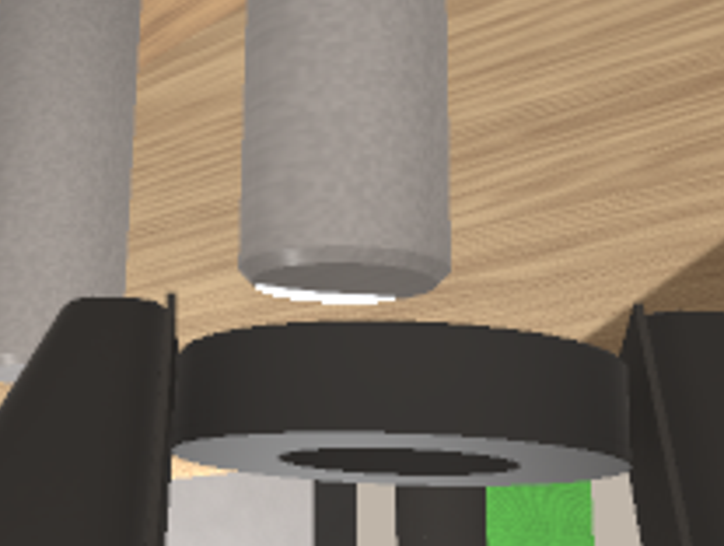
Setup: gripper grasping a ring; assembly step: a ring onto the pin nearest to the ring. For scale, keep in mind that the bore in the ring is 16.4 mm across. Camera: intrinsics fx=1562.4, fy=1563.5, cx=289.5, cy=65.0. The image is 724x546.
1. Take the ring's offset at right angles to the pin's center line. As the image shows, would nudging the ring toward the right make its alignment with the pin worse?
Yes
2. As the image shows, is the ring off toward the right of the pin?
Yes
